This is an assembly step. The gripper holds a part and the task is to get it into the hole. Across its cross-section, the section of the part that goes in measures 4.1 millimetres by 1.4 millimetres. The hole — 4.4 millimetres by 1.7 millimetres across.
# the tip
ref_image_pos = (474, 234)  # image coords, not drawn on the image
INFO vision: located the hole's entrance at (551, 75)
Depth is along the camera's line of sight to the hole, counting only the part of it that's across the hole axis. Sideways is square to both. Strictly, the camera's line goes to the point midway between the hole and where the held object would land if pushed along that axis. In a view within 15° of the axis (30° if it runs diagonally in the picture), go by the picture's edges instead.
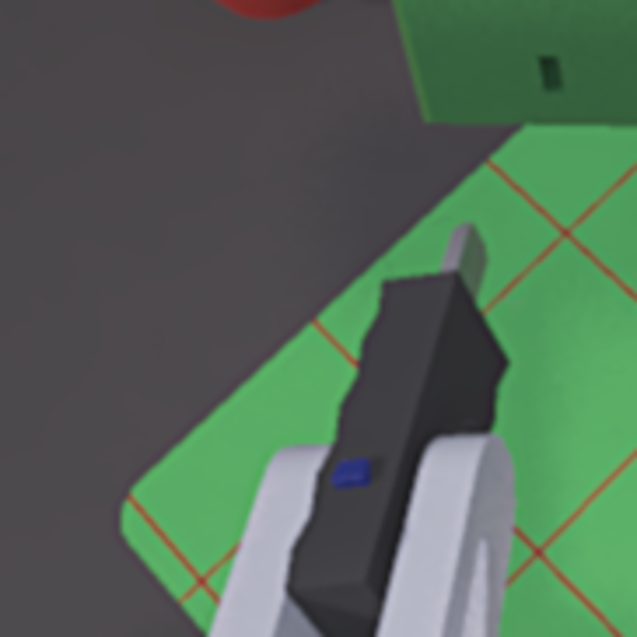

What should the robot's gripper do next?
Tilt the part's rear end 3° away from the camera, pivoting on its tip. Roll it 13° clockwise, as seen from its rear end. Move the part 2.9 mm right and 5.1 mm toward the camera. Then guide it straight in.
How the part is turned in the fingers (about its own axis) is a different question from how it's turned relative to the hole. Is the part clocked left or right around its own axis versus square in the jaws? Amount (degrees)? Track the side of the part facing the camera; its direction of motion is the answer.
left, 7°
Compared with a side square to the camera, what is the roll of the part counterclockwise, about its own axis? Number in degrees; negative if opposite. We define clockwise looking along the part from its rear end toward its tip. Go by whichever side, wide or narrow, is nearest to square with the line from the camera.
+32
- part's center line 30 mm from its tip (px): (375, 564)
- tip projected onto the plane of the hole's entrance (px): (506, 107)
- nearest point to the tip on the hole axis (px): (521, 201)
